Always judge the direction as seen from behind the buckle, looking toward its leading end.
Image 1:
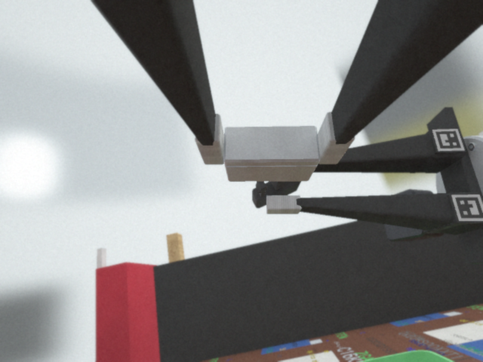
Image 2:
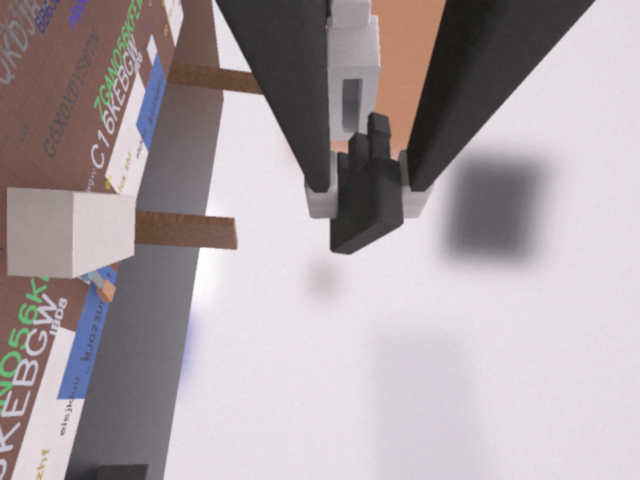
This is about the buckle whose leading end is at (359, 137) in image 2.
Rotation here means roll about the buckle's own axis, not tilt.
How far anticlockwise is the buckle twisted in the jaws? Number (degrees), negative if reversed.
-25
